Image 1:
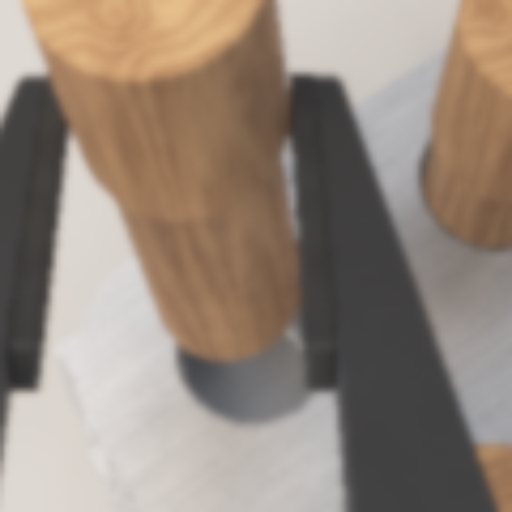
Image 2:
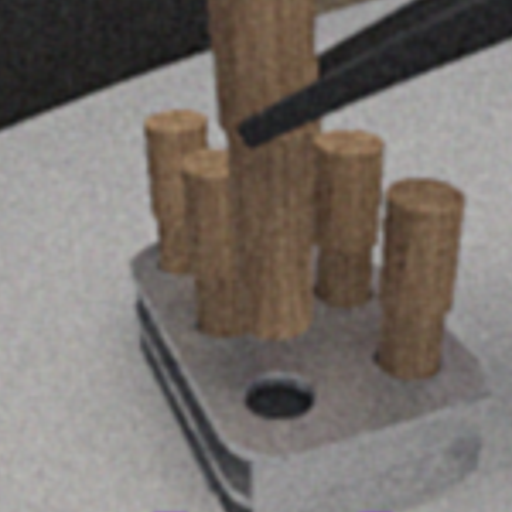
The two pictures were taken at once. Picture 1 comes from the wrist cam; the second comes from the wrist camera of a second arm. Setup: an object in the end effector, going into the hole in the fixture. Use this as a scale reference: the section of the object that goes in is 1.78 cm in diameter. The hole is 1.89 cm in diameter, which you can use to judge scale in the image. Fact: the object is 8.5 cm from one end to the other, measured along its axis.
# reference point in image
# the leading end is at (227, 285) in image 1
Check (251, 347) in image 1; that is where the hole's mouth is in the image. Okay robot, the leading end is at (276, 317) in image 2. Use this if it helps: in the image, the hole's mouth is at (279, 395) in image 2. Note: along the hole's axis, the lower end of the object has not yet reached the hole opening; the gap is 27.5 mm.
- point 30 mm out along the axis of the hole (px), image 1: (256, 278)
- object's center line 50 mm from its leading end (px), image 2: (267, 129)
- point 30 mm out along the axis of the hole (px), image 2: (278, 300)
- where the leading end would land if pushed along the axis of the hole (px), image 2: (276, 403)
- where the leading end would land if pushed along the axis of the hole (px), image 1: (225, 348)
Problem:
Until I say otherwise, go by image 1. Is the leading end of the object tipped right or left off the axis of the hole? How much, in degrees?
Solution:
right, 5 deg
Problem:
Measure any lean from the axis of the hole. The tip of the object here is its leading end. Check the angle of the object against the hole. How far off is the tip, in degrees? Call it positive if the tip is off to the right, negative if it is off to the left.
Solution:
+5°
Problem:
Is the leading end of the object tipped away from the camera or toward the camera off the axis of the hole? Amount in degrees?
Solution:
0 deg
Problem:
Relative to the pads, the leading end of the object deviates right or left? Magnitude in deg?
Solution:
right, 5 deg
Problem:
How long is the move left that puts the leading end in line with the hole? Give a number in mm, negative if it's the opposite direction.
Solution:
-3.4
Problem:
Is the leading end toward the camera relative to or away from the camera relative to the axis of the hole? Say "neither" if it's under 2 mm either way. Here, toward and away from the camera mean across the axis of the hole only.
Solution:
neither
